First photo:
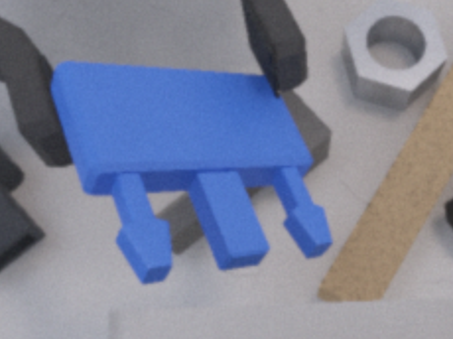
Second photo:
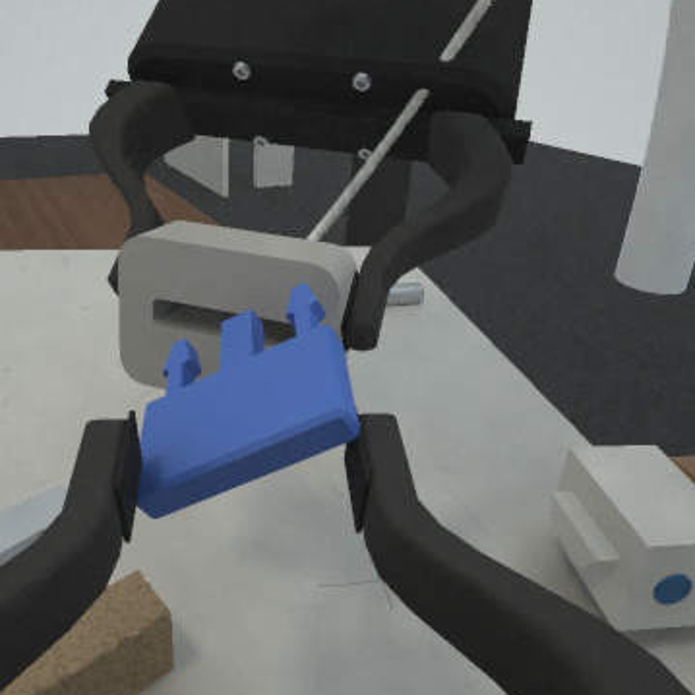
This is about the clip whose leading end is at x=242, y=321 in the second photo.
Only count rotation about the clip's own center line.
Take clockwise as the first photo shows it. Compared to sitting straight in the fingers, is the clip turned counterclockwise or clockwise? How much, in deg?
clockwise, 30.5°
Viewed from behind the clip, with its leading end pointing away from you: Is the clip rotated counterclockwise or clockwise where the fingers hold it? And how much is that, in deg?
counterclockwise, 30.5°
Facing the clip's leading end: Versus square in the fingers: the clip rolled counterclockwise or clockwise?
clockwise
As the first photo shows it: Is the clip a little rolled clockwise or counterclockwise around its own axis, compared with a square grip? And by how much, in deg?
clockwise, 30.5°
